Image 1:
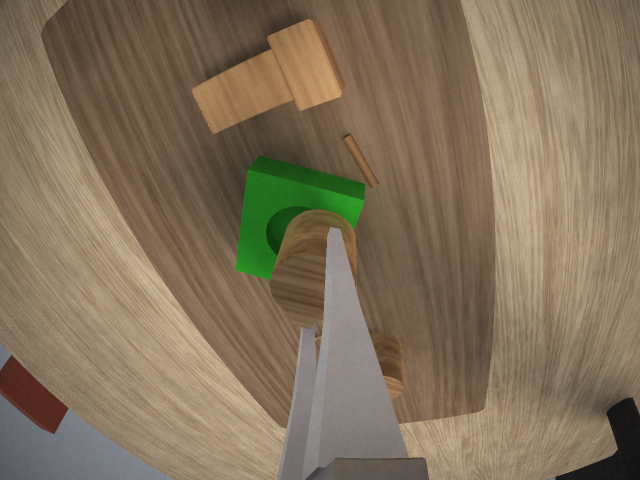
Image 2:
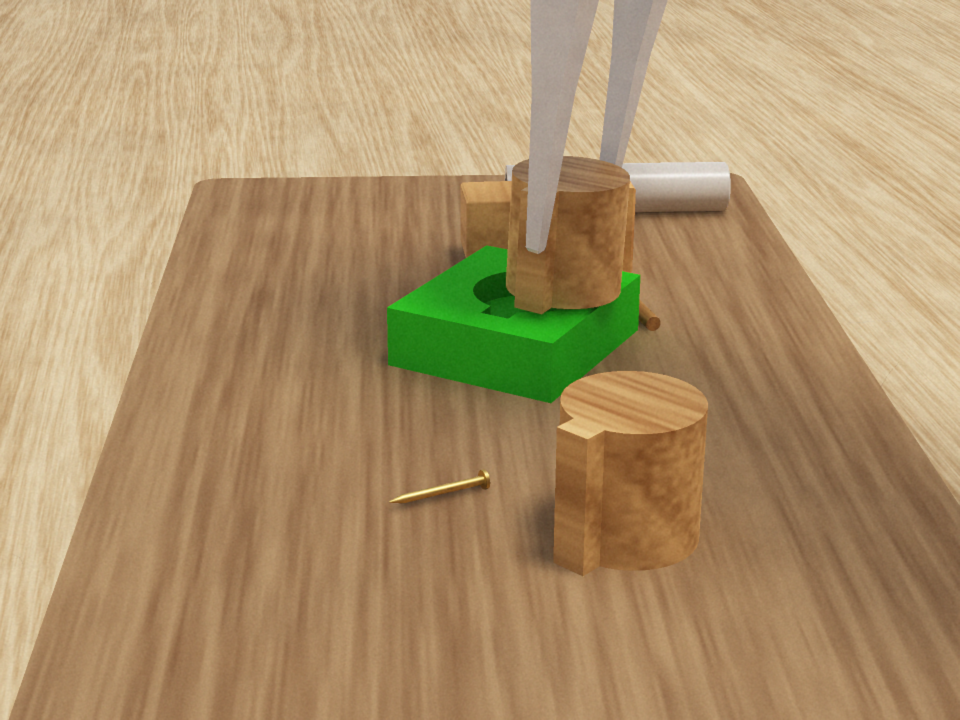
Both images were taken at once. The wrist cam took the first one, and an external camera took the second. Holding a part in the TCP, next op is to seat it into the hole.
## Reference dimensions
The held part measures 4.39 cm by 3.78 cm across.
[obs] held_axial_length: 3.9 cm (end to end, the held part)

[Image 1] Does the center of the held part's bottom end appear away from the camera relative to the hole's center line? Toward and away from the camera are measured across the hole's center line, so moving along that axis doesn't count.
No

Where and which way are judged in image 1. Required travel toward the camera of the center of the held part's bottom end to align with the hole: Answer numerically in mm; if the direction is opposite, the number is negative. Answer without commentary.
-2.8

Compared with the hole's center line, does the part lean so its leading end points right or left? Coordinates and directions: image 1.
Left

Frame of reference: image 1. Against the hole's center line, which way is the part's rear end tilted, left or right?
Right
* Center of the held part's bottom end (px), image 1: (320, 240)
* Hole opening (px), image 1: (300, 237)
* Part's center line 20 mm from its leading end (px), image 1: (316, 263)
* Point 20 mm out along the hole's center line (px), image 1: (293, 259)
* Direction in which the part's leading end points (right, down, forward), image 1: [0.08, -0.55, 0.83]
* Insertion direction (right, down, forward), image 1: [0.12, -0.55, 0.83]
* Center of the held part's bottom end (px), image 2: (563, 287)
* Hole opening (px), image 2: (530, 290)
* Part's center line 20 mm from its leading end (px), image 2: (567, 229)
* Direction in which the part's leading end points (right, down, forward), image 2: [-0.04, 0.91, 0.41]
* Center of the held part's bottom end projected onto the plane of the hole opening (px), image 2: (562, 293)
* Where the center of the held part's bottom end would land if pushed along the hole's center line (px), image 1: (320, 238)
